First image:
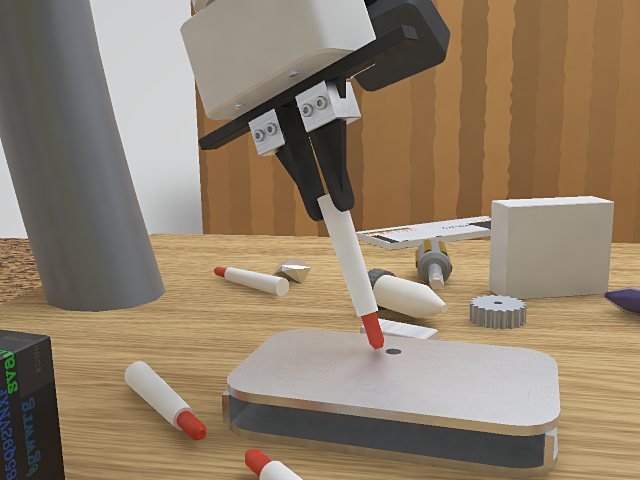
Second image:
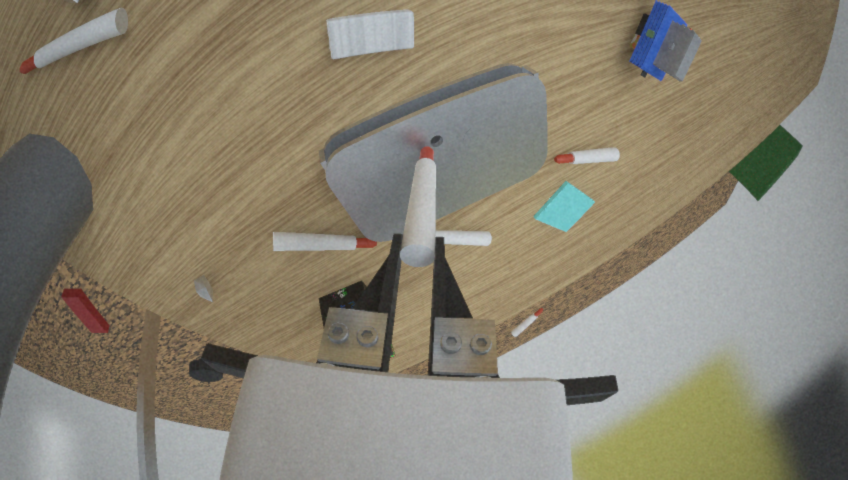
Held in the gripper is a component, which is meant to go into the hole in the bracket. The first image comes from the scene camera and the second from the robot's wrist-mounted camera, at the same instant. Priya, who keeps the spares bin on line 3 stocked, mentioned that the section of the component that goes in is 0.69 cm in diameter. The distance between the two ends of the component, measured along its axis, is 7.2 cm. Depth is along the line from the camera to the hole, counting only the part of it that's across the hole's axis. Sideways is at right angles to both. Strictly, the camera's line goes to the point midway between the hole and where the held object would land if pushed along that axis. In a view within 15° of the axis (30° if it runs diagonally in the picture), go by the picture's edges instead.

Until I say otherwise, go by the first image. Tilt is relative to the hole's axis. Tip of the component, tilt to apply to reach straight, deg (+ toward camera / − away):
-13°
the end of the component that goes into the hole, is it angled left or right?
right
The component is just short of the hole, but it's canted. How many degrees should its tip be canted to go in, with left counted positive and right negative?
+18°
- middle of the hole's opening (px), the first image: [393, 351]
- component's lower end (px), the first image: [379, 347]
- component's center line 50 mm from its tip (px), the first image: [344, 240]
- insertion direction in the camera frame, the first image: [0.02, 0.98, 0.21]
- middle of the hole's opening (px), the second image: [436, 141]
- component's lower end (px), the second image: [427, 149]
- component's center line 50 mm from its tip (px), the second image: [421, 214]
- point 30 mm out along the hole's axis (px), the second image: [459, 174]
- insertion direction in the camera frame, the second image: [-0.32, -0.72, 0.62]
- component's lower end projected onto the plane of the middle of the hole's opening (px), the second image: [426, 147]
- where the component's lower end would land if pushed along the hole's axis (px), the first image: [379, 351]
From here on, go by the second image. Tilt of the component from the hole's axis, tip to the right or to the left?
right
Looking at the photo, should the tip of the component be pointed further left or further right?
It should be pointed further left.
